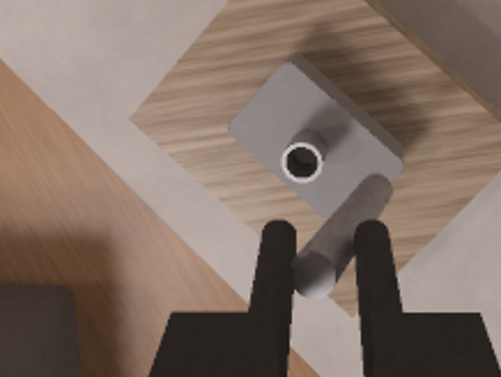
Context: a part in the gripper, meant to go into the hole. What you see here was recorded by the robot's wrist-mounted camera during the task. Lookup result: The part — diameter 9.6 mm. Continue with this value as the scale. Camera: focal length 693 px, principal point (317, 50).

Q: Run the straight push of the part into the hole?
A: No. Swing the part's rear end 10 deg to the right and 4 deg away from the viewer, pivoting on its tip. Move the part 2.36 cm to the left. Then guide it straight in.
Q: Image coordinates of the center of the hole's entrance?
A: (301, 162)
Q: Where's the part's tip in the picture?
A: (376, 189)
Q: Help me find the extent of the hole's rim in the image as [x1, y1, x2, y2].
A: [285, 147, 318, 178]
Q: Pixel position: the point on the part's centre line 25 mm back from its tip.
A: (359, 212)
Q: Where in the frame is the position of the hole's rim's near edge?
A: (305, 147)
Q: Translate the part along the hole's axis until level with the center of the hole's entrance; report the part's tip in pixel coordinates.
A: (377, 183)
